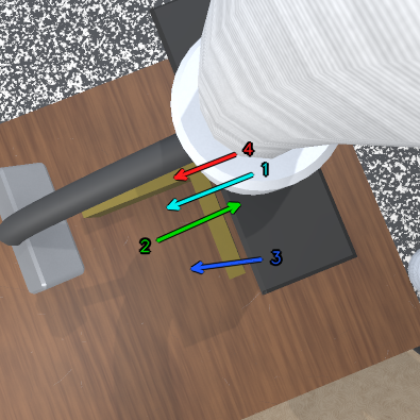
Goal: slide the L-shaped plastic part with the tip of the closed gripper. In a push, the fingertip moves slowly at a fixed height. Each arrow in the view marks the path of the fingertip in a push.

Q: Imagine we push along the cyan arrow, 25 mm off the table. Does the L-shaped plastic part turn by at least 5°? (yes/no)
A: no
